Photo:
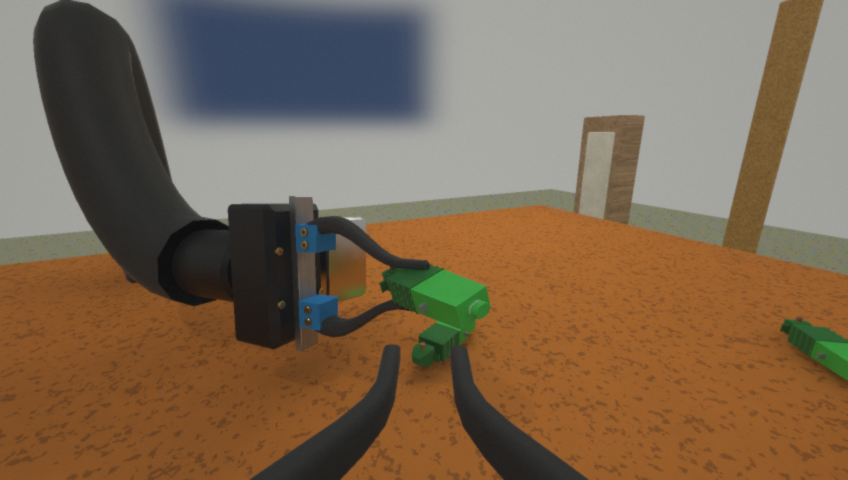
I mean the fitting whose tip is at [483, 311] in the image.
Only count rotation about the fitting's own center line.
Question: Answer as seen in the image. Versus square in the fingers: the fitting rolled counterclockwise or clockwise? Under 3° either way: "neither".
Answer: counterclockwise

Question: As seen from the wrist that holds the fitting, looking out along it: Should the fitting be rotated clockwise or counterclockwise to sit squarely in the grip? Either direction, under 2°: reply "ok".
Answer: counterclockwise

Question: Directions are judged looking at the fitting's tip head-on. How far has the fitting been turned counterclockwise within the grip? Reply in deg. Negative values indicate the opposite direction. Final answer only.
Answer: 19

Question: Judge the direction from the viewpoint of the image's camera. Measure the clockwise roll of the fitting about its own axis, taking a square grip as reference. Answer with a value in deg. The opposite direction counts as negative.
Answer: -19

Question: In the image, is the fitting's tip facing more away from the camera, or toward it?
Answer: toward
